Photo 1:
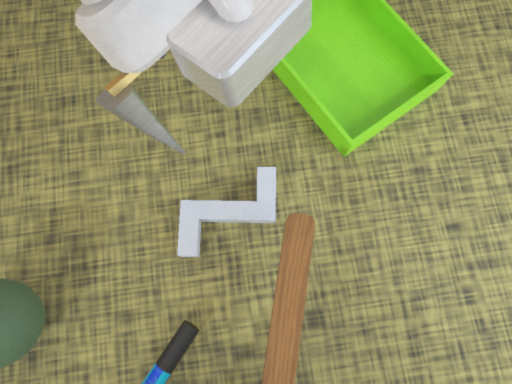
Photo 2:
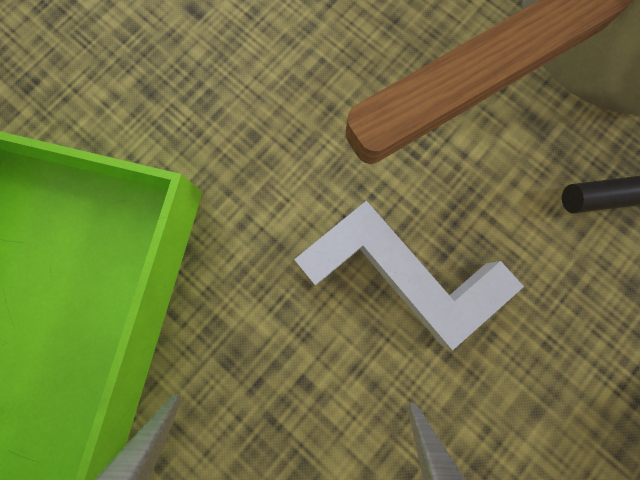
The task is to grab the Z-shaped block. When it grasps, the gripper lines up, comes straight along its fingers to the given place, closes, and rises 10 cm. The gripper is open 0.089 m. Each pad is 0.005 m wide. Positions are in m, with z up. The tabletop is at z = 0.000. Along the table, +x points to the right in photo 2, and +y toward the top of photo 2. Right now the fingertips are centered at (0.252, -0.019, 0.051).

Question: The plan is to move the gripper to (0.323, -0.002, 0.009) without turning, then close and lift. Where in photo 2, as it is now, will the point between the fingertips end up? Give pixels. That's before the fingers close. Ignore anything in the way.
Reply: (439, 341)

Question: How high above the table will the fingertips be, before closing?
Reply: 0.009 m

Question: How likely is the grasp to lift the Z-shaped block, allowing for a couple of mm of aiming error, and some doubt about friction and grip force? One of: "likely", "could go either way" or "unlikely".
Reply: unlikely
